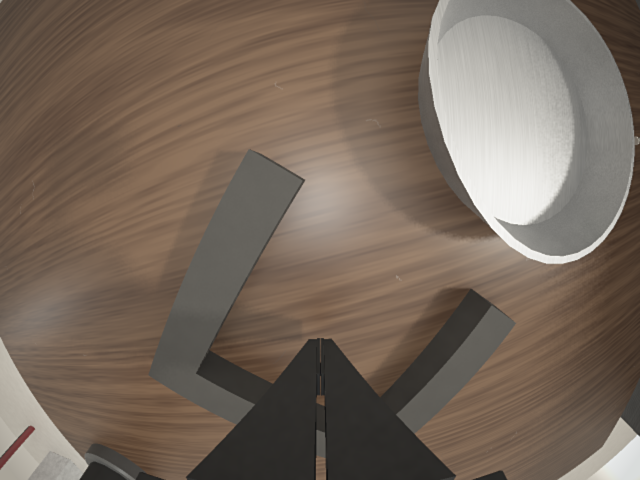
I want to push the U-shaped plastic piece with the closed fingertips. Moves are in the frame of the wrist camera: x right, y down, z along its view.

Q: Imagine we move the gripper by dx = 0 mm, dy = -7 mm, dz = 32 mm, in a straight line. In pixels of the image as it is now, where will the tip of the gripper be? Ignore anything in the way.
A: (320, 316)

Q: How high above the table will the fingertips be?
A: -17 mm

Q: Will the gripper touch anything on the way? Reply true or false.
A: true

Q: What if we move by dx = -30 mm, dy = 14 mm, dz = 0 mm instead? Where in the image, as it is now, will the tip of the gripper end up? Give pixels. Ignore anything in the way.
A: (259, 371)
